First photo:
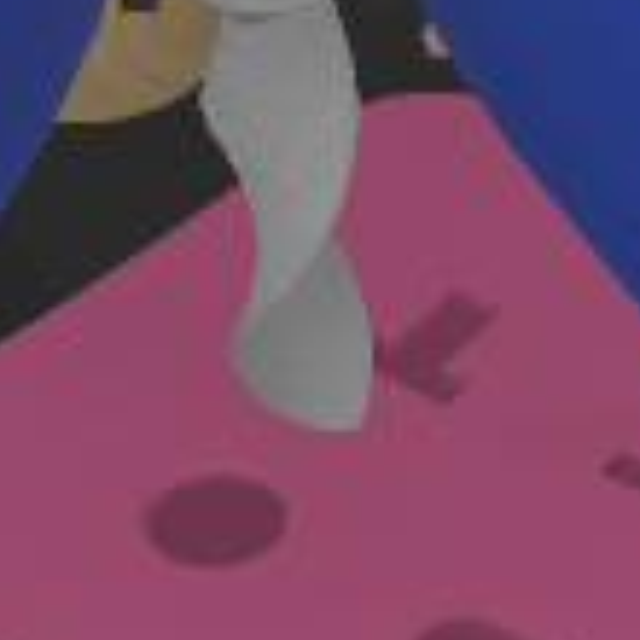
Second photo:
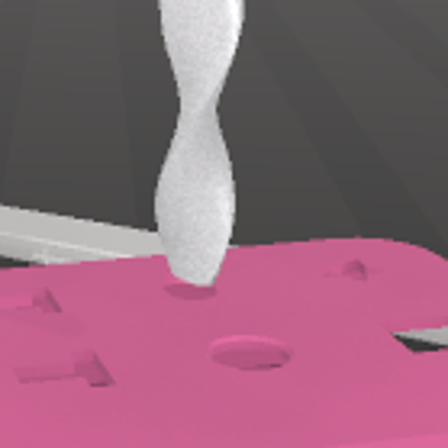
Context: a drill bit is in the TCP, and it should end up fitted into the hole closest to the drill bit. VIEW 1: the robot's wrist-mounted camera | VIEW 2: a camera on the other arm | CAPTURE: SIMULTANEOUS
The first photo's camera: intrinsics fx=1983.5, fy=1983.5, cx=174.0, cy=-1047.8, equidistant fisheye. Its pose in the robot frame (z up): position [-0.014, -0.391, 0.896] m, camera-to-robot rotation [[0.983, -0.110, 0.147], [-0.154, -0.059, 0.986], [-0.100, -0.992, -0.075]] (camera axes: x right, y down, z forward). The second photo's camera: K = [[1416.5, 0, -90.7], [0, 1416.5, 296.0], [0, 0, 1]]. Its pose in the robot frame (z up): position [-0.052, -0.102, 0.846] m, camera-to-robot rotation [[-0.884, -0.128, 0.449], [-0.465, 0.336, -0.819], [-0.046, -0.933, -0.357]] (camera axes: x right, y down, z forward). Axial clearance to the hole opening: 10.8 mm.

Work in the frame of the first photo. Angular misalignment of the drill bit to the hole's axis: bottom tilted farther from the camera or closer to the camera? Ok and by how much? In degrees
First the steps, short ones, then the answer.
If it were straight, the drill bit would be seen about 44° from end-on
It's seen about 41° from end-on
Its top leans 44 - 41 = 3° closer to the camera, so its bottom points farther from the camera
Answer: farther, 3 degrees
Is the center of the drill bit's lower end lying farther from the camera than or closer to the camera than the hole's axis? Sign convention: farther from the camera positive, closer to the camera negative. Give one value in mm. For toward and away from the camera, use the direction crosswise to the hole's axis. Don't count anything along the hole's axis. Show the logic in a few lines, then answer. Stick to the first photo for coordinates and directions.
The first photo: bottom at [304, 398], hole at [216, 514]
The second photo: bottom at [192, 274], hole at [249, 352]
Let g be the gap along the axis, d the offset away from the first photo's camera, and s the offset to the right in the first photo
s ≈ 7.8 mm
In the first photo it looks 8.4 mm out along the axis: 0.65 g + 0.76 d - 0.03 s = 8.4
In the second photo it looks 10.2 mm out along the axis: 0.92 g - 0.37 d + 0.14 s = 10.2
Solving: g = 10.8 mm, d = 2.2 mm
Answer: 2.2
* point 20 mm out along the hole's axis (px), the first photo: [191, 349]
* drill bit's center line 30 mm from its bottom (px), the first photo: [280, 124]
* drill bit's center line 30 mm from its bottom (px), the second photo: [200, 53]
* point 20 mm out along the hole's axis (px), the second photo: [255, 212]
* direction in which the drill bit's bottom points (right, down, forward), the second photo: [0.03, 0.95, 0.31]
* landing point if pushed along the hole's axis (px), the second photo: [190, 347]
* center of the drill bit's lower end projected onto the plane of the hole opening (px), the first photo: [313, 484]
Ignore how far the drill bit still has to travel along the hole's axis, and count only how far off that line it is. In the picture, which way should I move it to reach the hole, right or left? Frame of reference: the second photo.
right
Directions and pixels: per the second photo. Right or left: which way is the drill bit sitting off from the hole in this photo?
left
